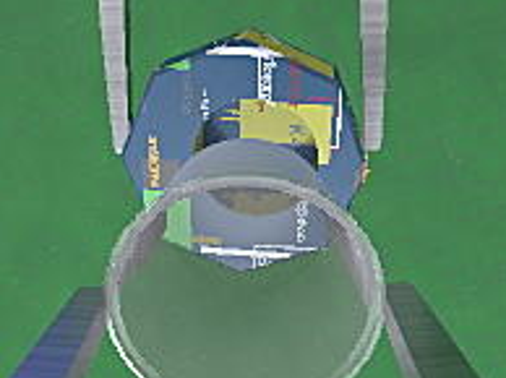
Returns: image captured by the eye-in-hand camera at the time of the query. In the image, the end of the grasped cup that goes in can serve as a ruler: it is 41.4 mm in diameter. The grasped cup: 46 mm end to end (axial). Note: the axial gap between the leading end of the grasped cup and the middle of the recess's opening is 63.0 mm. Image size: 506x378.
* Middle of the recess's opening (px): (255, 159)
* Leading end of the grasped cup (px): (246, 219)
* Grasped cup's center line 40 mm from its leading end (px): (244, 296)
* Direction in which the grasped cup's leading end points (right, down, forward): [0.01, -0.18, 0.98]
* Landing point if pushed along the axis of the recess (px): (269, 135)
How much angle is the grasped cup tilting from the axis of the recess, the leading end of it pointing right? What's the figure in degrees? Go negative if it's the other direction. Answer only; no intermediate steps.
-5
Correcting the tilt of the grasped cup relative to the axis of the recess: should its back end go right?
No
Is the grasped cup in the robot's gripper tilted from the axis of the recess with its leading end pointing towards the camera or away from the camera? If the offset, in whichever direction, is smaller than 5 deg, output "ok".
Away
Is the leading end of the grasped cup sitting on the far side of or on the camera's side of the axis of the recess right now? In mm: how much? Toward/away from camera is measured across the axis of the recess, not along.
Camera's side, 9.6 mm
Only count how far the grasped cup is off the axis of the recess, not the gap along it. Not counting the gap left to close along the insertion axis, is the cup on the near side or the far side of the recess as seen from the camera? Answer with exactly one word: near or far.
near
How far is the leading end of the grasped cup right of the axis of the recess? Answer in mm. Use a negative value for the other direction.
2.4
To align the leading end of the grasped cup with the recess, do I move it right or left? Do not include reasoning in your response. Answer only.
Left
